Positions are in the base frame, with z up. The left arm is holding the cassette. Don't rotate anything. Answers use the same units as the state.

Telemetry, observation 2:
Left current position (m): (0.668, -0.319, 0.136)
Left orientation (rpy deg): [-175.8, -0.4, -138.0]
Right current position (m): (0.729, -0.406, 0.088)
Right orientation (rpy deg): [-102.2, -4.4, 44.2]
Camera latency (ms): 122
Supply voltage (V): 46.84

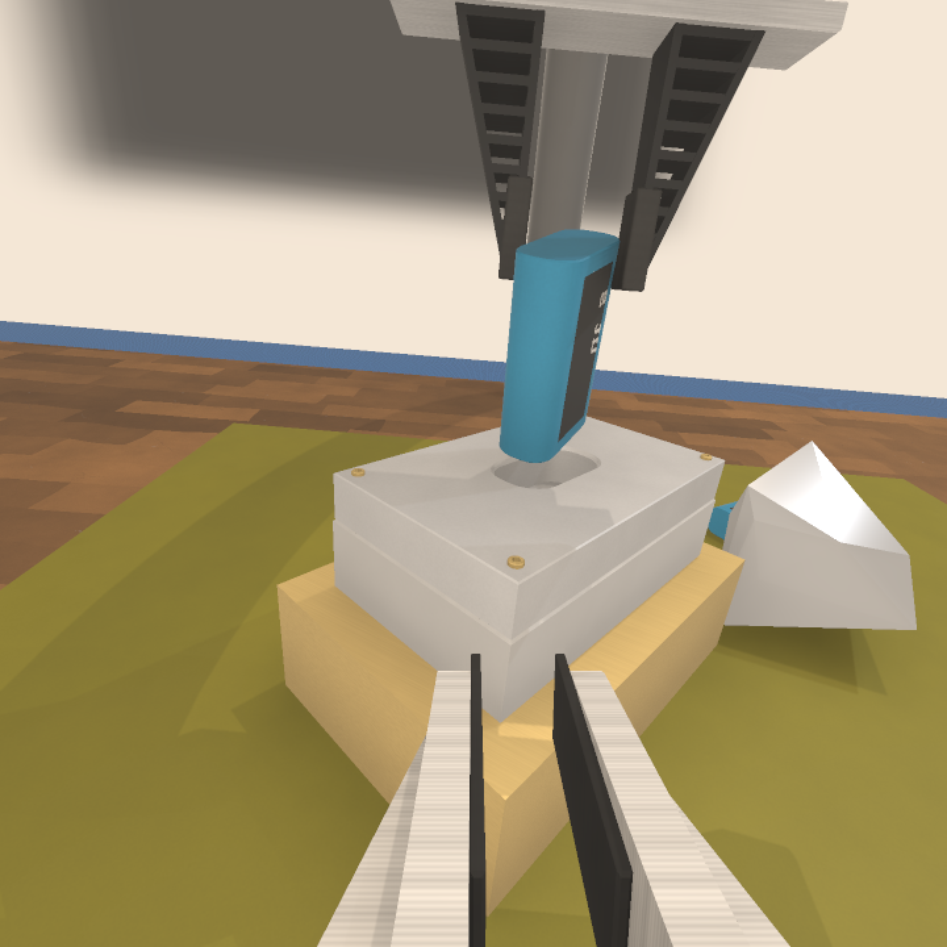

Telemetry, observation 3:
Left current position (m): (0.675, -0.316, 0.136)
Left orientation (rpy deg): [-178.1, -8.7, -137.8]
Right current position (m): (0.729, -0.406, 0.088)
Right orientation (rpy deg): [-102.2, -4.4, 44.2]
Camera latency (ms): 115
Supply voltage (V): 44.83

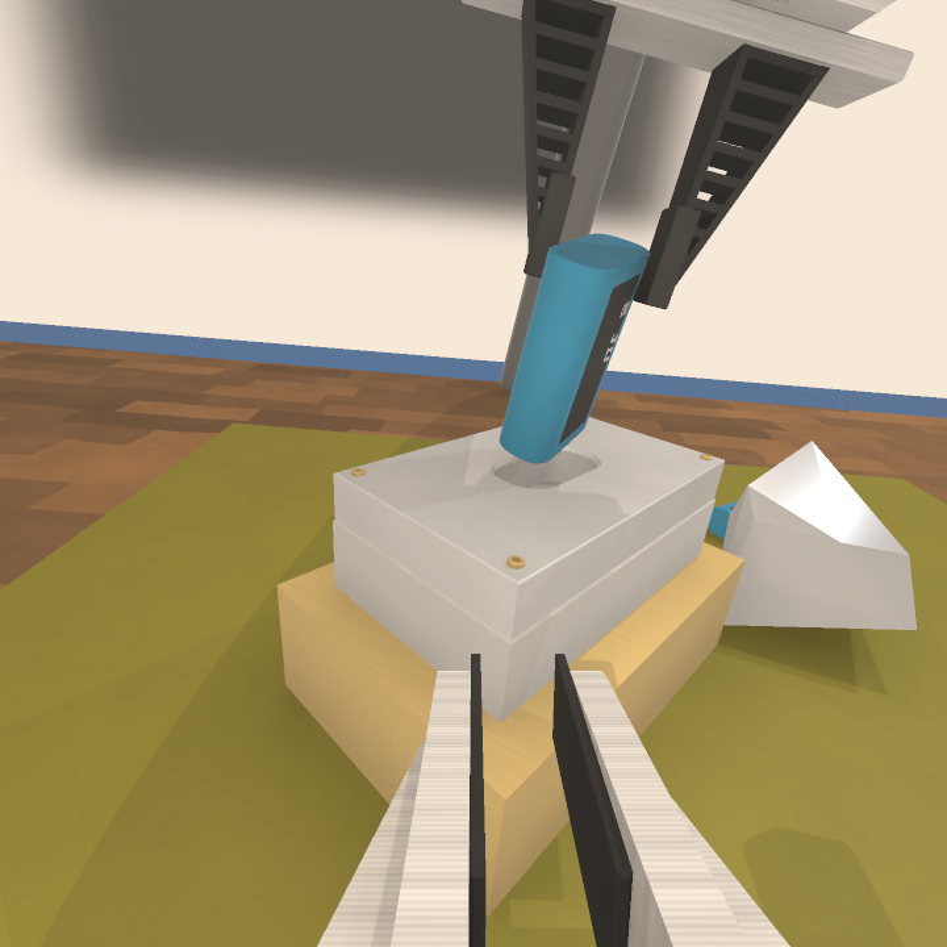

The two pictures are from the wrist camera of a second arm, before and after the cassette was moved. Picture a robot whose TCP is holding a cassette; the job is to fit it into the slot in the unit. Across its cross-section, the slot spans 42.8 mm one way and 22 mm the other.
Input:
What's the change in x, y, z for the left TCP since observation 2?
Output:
(0.007, 0.003, 0.000)
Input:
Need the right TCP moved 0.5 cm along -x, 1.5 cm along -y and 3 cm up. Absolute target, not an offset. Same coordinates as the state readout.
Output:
(0.724, -0.421, 0.118)
